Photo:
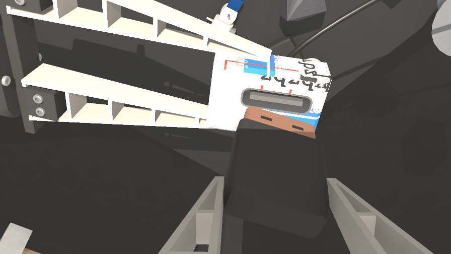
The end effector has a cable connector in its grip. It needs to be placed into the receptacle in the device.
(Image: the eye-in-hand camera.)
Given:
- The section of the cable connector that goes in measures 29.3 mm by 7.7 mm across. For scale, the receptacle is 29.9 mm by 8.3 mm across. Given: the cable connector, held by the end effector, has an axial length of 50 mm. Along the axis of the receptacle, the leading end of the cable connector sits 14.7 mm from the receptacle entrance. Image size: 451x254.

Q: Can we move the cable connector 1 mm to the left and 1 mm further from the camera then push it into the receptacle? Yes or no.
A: No. That move goes the wrong way. Swing the cable connector's back end 4° to the right, pivoting on its tip. Twist it 8° anticlockwise, as seen from its back end. Shift the cable connector 1 mm to the left and 1 mm nearer to the camera. Then slide it straight in.
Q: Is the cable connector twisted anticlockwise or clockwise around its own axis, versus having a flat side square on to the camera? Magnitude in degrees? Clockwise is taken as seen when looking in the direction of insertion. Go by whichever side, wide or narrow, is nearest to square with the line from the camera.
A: Clockwise, 17°
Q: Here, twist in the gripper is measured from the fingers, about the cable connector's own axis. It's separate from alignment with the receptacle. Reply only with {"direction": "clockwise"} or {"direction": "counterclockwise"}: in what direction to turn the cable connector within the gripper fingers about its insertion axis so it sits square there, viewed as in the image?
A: {"direction": "counterclockwise"}
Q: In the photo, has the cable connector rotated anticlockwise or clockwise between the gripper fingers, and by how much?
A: It has rotated 15° clockwise between the fingers.
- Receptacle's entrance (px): (276, 101)
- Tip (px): (279, 122)
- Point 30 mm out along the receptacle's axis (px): (279, 144)
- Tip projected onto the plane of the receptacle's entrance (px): (277, 102)
